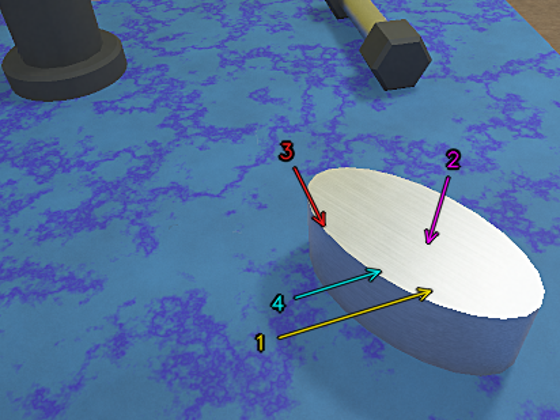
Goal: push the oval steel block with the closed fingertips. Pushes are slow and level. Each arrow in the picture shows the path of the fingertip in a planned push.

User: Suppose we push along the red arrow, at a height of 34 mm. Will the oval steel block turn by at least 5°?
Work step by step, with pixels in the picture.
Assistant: The push goes from [294, 168] to [323, 225].
In the picture, it goes mostly down.
The center of mass is at [408, 263]. Projected to the push's height, it's at [411, 244].
The push's line passes left of the center of mass.
Pushing down, left of the center of mass, turns it counterclockwise.
Answer: Yes
